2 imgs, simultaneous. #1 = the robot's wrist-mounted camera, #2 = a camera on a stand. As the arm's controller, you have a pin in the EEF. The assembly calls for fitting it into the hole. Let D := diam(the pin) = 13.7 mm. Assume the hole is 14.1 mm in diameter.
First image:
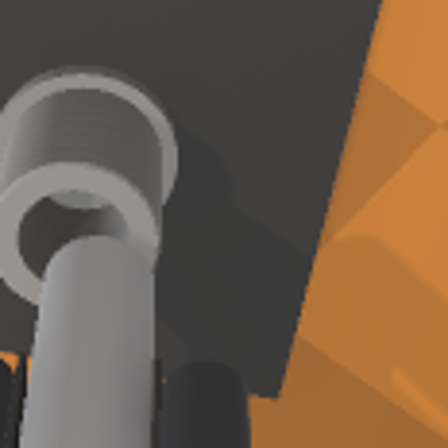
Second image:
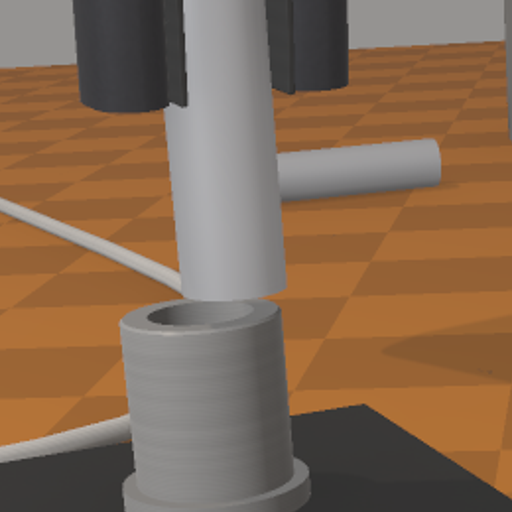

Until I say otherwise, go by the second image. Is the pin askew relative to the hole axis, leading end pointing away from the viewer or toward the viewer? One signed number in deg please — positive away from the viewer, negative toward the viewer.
0
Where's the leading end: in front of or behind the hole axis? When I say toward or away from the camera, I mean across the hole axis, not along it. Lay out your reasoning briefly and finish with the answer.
The second image: leading end at (234, 289), hole at (200, 313)
The first image: leading end at (99, 285), hole at (74, 241)
Let g be the gap along the axis, d the offset away from the second image's camera, and s the offset to the right in the second image
s ≈ 4.7 mm
In the second image it looks 2.6 mm out along the axis: 0.98 g + 0.21 d = 2.6
In the first image it looks 4.9 mm out along the axis: 0.48 g - 0.83 d + 0.28 s = 4.9
Solving: g = 3.2 mm, d = -2.5 mm
Answer: In front
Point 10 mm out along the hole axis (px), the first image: (69, 282)
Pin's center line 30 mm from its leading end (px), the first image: (86, 428)
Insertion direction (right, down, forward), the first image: [0.05, -0.40, 0.92]
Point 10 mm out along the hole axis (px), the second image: (193, 237)
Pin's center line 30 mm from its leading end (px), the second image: (213, 51)
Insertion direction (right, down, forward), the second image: [0.06, 0.94, 0.34]
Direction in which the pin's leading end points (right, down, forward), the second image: [0.06, 0.94, 0.34]
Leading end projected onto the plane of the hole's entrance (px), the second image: (236, 314)
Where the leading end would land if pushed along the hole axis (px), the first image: (100, 271)
